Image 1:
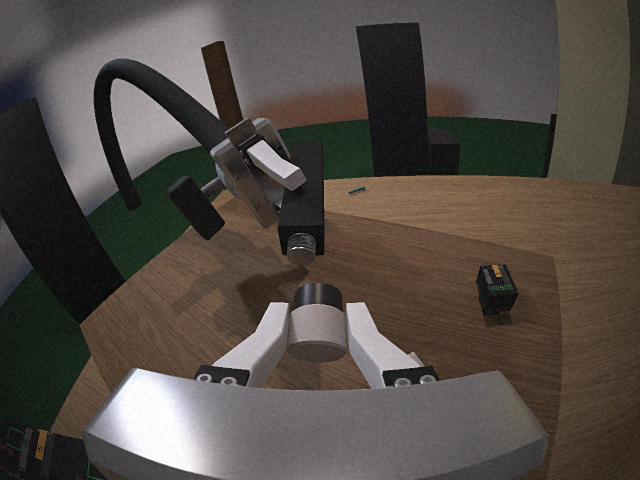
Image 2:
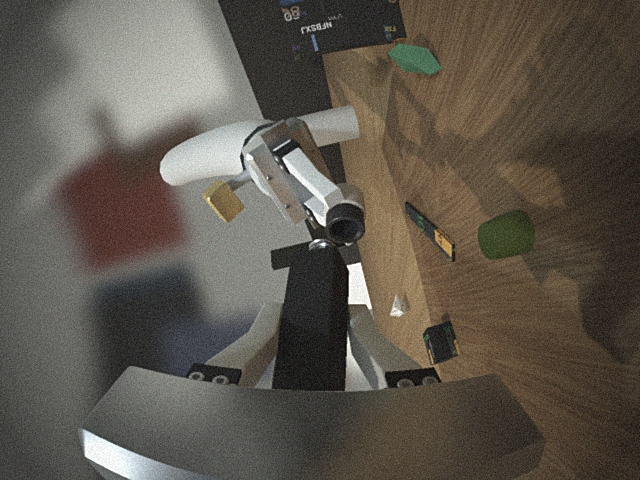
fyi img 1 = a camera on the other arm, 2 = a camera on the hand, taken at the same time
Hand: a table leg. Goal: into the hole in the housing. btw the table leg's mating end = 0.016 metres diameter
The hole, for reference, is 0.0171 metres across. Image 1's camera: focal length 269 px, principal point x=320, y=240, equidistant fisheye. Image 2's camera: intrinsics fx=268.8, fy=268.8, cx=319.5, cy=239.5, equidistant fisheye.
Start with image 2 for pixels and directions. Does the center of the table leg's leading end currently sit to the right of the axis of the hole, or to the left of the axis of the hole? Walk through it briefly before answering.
Tip at x=322, y=247, hole at x=345, y=231
Gap along the axis ≈ 17.2 mm
Pushed straight in, it lands at x=323, y=225
Its miss has a component of 22.1 px to the left
Scale that way ≈ 1.61 px/mm
Offset = 22.1 / 1.61 = 13.7 mm
Final answer: left
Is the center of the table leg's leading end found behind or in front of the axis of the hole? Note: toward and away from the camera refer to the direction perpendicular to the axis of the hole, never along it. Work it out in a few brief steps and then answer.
Image 2: tip at x=322, y=247, hole at x=345, y=231
Image 1: tip at x=300, y=257, hole at x=318, y=296
Let g be the gap along the axis, d the offset away from image 2's camera, and s the offset to the right in image 2
s ≈ -13.7 mm
In image 2 it looks 8.5 mm out along the axis: 0.74 g + 0.67 d + 0.04 s = 8.5
In image 1 it looks -9.9 mm across the axis (right is positive): 0.94 d + 0.35 s = -9.9
Solving: g = 17.1 mm, d = -5.4 mm
Final answer: in front
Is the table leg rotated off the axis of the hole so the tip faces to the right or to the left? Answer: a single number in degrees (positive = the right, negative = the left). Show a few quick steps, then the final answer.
Tip at x=322, y=247
50 mm back along its center line: x=315, y=329
If it were straight, that would be at x=319, y=329
The difference has a component of 4.4 px to the left
At about 2.13 px/mm, that's 4.4 / 2.13 = 2.1 mm
Its back end leans asin(2.1 / 50) = 2° that way, so its tip points to the right
Final answer: 2
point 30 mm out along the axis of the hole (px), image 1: x=319, y=253
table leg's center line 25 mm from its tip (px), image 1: x=303, y=224
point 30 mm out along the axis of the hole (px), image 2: x=346, y=271
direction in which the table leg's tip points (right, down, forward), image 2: [0.07, -0.76, 0.65]
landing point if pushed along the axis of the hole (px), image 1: x=298, y=283
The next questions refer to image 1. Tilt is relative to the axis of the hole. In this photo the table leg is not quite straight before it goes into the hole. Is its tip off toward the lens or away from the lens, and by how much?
Away from the lens, 2°
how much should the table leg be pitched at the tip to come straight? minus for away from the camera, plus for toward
+2°
